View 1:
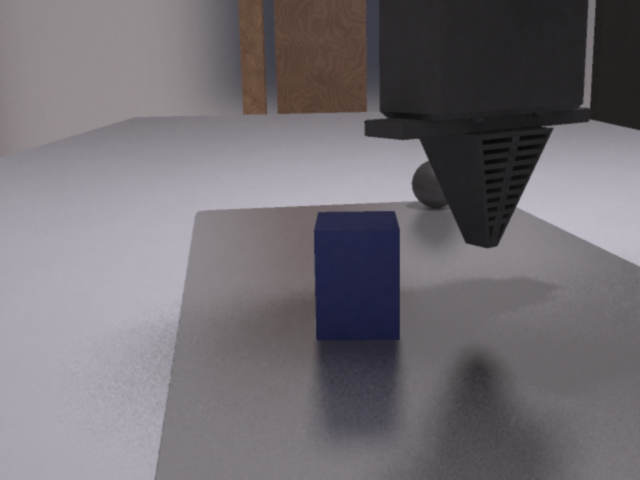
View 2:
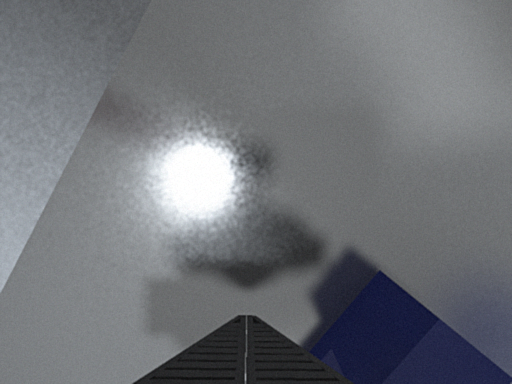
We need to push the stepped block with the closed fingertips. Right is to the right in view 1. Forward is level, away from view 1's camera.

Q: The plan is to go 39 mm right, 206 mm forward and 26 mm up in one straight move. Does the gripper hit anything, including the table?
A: No.
